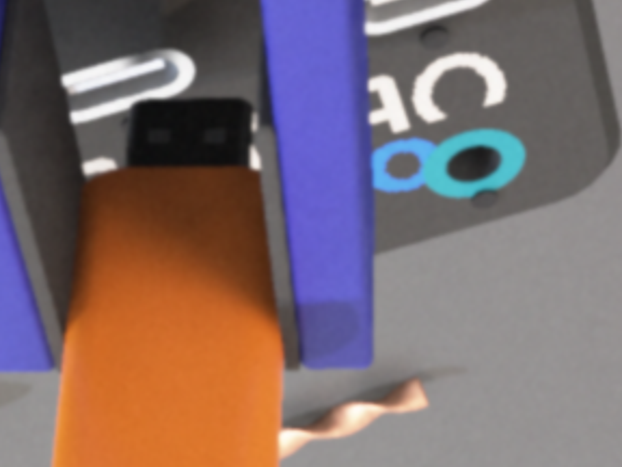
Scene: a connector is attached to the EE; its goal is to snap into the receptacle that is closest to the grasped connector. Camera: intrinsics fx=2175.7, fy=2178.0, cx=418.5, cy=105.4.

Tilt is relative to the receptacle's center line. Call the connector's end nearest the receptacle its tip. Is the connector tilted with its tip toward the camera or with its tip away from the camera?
It's tilted 4° with its tip toward the camera.
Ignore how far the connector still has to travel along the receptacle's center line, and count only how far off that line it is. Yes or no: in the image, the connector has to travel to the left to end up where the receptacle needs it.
Yes
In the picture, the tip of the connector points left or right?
right
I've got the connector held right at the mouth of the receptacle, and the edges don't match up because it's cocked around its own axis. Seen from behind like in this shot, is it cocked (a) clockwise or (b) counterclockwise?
a
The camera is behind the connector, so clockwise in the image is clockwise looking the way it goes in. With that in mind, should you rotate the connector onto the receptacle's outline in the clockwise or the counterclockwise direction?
Rotate it in the counterclockwise direction.
